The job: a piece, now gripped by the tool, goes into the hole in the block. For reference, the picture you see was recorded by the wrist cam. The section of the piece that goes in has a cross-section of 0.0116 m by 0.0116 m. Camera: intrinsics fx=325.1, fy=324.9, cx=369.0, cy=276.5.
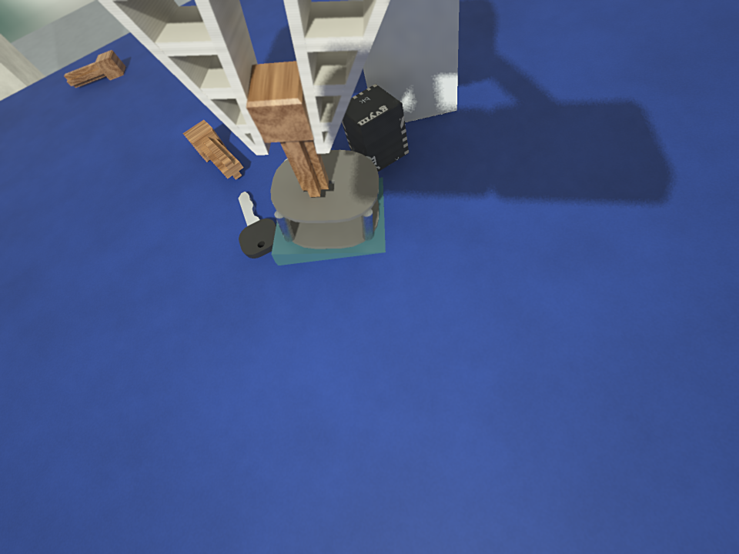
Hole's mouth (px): (319, 186)
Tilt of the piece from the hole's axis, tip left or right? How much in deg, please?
5° right
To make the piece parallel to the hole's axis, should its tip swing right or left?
Left
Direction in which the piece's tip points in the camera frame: [0.07, 0.31, 0.95]
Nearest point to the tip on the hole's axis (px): (318, 183)
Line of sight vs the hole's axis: 46°
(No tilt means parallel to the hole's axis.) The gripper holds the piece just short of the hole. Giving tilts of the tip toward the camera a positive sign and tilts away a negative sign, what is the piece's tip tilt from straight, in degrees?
-10°
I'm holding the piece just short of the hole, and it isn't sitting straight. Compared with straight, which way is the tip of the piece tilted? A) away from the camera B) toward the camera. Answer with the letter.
A
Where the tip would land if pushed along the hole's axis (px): (316, 187)
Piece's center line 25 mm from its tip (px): (300, 146)
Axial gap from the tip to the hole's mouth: 1 mm
